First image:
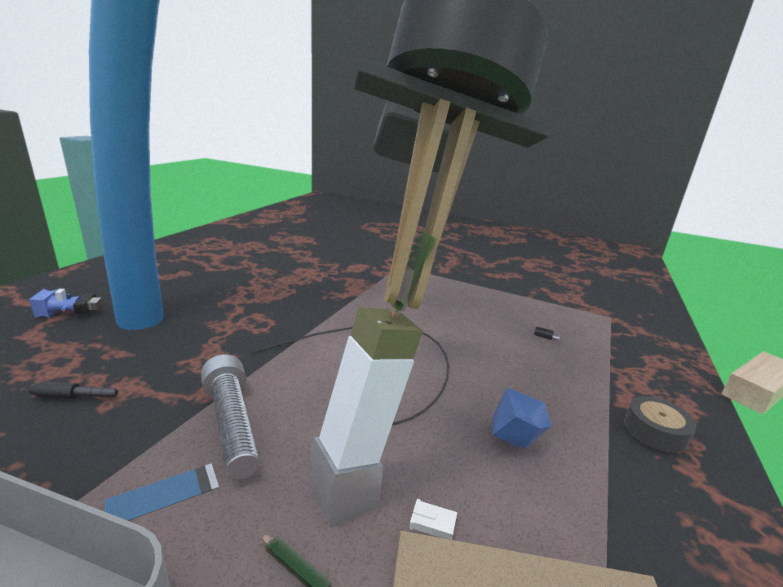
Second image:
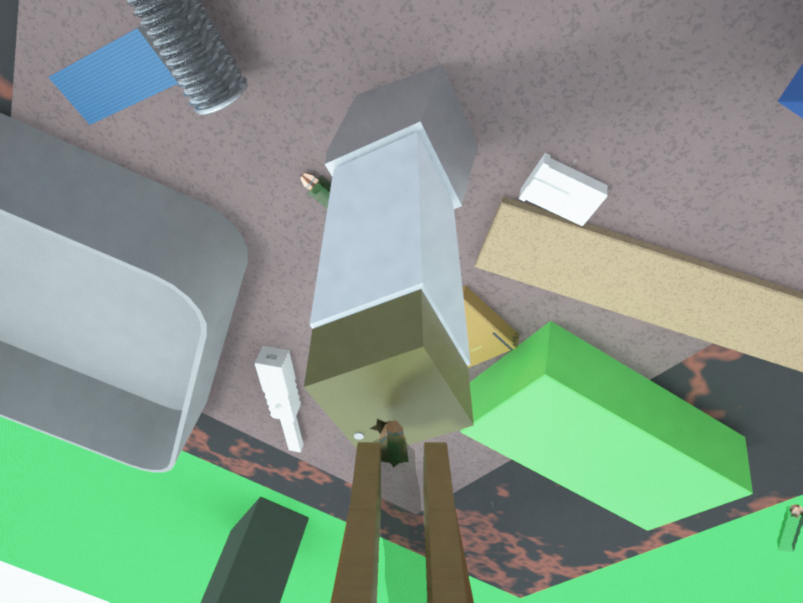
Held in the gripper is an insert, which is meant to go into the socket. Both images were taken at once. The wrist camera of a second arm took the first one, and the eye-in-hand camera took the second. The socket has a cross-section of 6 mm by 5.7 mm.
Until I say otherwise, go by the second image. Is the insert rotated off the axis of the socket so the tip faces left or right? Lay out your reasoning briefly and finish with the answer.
Tip at (391, 423)
30 mm back along its center line: (408, 569)
If it were straight, that would be at (389, 568)
The difference has a component of 18.8 px right
At about 6.07 px/mm, that's 18.8 / 6.07 = 3.1 mm
Its rear end leans asin(3.1 / 30) = 6° that way, so its tip points left
Final answer: Left

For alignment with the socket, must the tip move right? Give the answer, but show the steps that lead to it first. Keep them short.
Tip at (391, 423), socket at (383, 427)
Gap along the axis ≈ 2.3 mm
Pushed straight in, it lands at (391, 414)
Its miss has a component of 7.7 px right
Scale that way ≈ 4.93 px/mm
Offset = 7.7 / 4.93 = 1.6 mm
Final answer: No

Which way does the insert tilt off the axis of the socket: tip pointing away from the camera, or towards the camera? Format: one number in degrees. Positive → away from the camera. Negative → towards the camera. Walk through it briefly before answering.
If it were straight, the insert would be seen about 51° from end-on
It's seen about 53° from end-on
Its rear end leans 53 - 51 = 2° away from the camera, so its tip points towards the camera
Final answer: -2

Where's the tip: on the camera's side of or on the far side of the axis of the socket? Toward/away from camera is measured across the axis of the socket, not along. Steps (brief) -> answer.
The second image: tip at (391, 423), socket at (383, 427)
The first image: tip at (392, 316), socket at (388, 322)
Let g be the gap along the axis, d the offset away from the second image's camera, and s the offset to the right in the second image
s ≈ 1.6 mm
In the second image it looks -0.7 mm out along the axis: 0.78 g + 0.62 d = -0.7
In the first image it looks 3.7 mm out along the axis: 0.94 g - 0.34 d + 0.06 s = 3.7
Solving: g = 2.4 mm, d = -4.1 mm
Final answer: Camera's side
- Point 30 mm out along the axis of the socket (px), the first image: (406, 266)
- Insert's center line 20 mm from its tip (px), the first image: (408, 281)
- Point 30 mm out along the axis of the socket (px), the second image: (380, 567)
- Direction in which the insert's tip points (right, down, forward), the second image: [-0.10, -0.68, 0.73]
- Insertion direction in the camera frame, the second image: [0.00, -0.66, 0.75]
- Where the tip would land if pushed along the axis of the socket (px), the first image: (391, 320)
